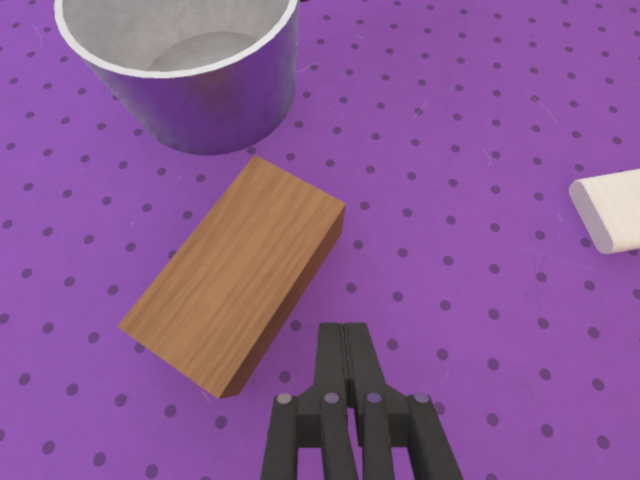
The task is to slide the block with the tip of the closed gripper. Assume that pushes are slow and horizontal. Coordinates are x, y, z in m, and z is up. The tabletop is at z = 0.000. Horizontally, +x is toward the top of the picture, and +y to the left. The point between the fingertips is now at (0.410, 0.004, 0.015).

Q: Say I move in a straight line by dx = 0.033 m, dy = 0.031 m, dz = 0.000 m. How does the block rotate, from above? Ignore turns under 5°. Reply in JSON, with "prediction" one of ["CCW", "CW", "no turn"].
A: {"prediction": "CCW"}
